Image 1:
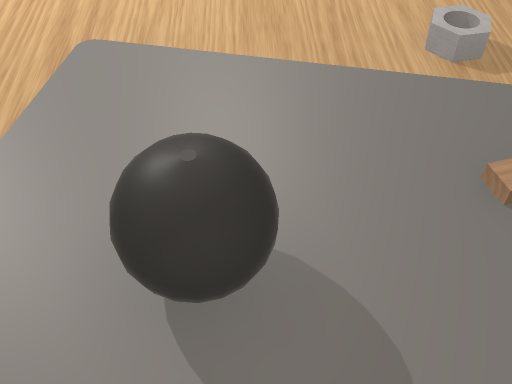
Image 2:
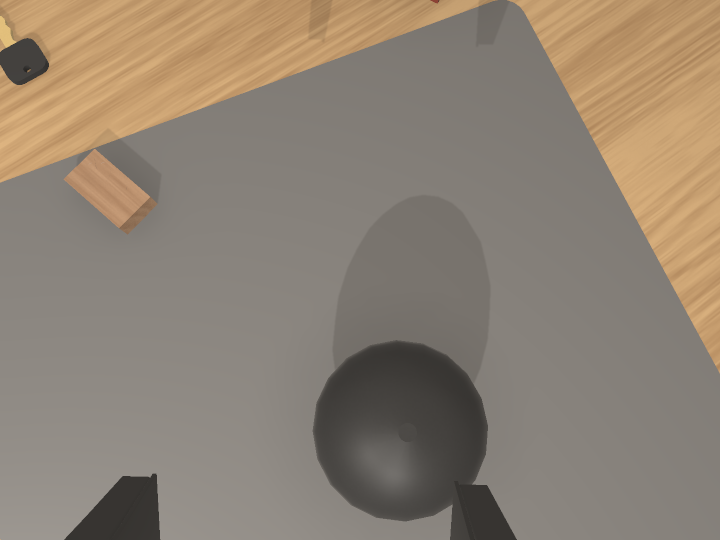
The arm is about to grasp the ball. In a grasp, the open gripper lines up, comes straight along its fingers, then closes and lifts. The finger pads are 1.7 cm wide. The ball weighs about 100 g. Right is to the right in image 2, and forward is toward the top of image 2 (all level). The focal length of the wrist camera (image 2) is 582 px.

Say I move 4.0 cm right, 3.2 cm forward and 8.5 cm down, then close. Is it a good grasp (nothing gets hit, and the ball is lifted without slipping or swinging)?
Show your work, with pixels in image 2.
Open fingertips: [346, 374] and [516, 378]
Their height above the table: 5.5 cm
Way in: a finger hits the ball at [344, 403].
Answer: No.
